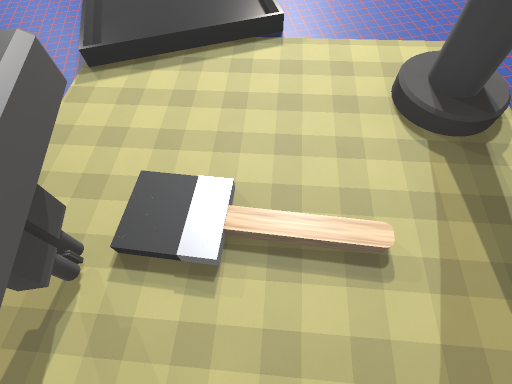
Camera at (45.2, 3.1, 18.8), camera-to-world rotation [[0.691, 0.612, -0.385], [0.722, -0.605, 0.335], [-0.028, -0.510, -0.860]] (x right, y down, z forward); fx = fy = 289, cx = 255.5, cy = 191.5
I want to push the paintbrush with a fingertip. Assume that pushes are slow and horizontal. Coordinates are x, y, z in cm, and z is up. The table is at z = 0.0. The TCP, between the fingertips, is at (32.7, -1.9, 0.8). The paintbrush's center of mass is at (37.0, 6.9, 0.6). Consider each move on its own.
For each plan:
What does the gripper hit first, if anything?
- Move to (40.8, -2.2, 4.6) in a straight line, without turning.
Nothing
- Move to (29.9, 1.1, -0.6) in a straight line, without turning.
The table
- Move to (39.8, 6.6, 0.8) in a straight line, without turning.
The paintbrush
